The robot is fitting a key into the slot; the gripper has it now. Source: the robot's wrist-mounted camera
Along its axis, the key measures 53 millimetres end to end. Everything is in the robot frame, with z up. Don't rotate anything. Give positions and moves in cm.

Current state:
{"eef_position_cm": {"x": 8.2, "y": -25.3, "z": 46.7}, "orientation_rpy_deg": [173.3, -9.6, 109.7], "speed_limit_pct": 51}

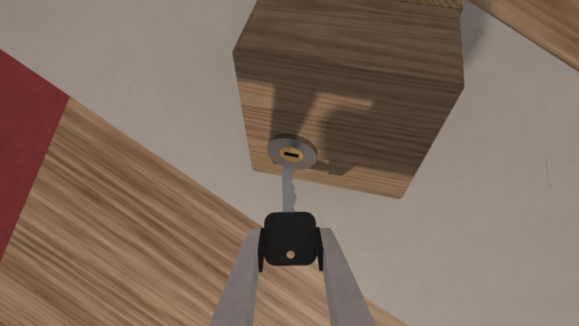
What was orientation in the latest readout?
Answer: [173.3, -9.6, 109.7]
